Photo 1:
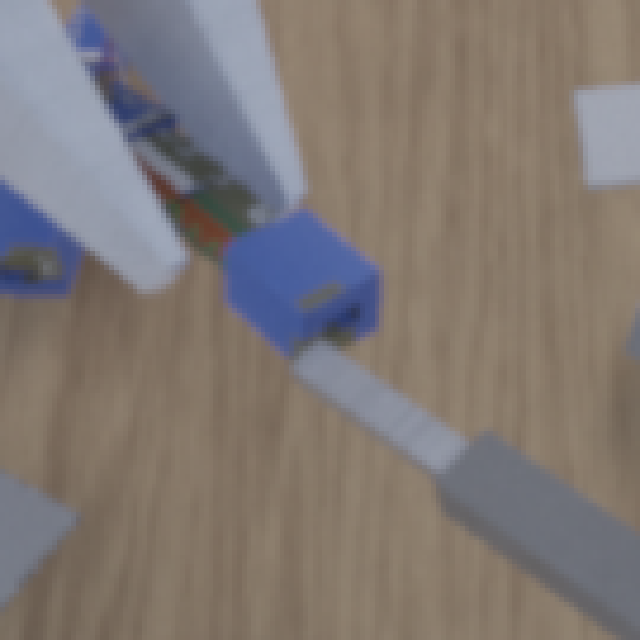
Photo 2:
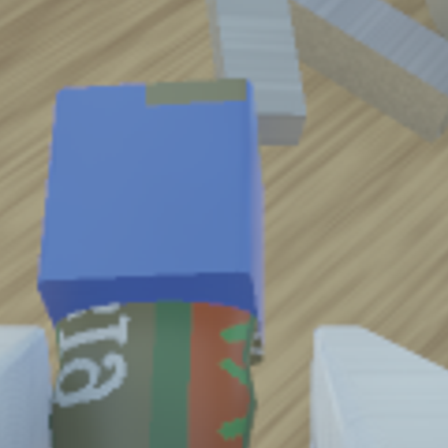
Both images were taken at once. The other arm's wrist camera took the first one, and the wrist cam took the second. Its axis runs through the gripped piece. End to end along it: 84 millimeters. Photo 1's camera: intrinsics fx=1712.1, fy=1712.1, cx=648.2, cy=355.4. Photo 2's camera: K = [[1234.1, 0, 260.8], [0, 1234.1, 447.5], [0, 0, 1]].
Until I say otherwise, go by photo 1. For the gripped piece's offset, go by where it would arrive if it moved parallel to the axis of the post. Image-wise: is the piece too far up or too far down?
Too far up
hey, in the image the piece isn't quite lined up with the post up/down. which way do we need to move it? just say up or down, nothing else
down
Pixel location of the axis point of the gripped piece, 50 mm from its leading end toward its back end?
[163, 167]
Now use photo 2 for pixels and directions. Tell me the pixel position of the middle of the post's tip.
[264, 129]
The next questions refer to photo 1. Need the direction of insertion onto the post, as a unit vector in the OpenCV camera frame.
[0.79, 0.51, -0.35]
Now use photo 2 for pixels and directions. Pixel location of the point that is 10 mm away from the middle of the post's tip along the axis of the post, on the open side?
[277, 215]
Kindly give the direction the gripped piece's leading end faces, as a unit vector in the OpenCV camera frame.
[0.00, -0.89, 0.46]
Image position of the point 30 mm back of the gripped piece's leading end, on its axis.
[151, 427]
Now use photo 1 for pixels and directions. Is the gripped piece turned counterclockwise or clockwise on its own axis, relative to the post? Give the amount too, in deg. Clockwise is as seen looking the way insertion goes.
Counterclockwise, 14.6°
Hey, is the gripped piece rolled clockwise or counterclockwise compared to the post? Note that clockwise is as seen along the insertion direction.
Counterclockwise
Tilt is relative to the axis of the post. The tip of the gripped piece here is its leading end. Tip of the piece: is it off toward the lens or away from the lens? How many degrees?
Toward the lens, 3.4°
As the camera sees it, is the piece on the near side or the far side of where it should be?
the far side
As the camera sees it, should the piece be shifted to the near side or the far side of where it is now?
the near side
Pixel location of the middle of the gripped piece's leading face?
[342, 321]
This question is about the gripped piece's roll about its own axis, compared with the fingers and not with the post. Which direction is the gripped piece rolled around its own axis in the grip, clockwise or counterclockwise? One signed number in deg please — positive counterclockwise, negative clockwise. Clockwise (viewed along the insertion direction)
+4.6
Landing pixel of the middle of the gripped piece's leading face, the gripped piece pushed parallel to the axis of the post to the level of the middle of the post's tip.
[347, 324]
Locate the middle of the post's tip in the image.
[307, 360]
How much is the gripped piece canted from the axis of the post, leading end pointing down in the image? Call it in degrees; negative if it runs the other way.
+5.3
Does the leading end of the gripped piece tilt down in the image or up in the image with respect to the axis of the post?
Down
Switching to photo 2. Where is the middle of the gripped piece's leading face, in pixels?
[164, 136]
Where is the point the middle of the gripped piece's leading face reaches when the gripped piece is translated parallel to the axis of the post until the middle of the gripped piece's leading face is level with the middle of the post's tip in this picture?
[163, 127]
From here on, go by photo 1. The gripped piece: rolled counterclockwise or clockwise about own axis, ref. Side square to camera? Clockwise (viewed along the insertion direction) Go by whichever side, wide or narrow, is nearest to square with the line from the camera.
Counterclockwise
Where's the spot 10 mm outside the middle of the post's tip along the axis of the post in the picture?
[264, 330]
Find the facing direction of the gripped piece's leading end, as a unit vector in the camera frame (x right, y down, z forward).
[0.72, 0.56, -0.41]
